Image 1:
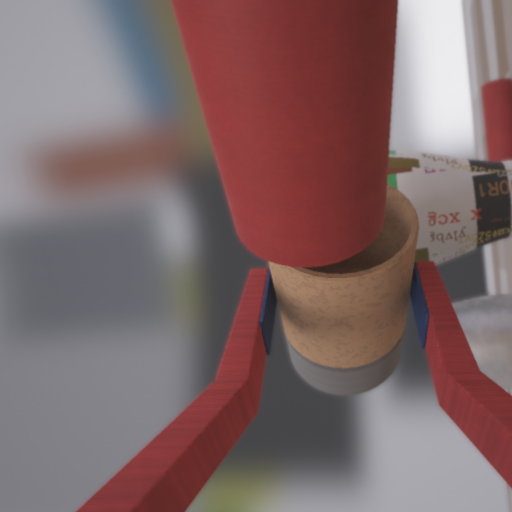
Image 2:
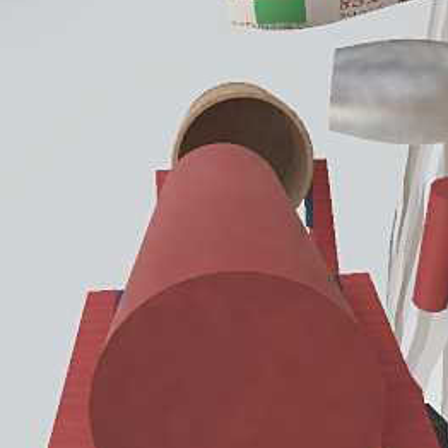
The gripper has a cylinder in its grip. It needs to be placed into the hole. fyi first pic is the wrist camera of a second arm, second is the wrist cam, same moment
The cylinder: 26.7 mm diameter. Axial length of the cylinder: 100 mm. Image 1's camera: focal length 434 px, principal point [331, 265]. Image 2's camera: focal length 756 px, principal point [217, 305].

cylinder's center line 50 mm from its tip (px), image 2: [226, 268]
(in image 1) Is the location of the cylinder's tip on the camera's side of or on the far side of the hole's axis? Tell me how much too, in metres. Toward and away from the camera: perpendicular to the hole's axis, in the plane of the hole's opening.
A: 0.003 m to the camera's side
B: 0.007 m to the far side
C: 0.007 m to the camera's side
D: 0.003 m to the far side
C
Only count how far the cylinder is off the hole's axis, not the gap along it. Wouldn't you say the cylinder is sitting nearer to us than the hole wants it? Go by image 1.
Yes
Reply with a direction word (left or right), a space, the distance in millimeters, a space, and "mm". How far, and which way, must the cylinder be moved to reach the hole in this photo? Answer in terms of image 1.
right 6 mm
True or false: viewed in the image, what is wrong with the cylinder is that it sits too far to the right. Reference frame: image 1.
False
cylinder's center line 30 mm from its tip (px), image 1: [290, 30]
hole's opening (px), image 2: [242, 164]
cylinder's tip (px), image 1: [310, 211]
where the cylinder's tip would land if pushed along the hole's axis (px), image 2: [221, 198]
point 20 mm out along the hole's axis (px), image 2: [246, 178]
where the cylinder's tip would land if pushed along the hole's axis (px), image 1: [313, 246]
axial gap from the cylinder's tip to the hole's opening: 0.009 m
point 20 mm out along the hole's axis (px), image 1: [335, 131]
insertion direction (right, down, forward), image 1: [0.05, 0.67, 0.74]
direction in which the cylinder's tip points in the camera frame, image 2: [-0.01, -0.31, 0.95]
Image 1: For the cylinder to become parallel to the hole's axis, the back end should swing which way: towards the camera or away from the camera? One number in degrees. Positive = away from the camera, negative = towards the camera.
0
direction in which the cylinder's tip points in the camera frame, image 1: [0.04, 0.67, 0.74]
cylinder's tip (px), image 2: [221, 206]
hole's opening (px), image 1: [339, 219]
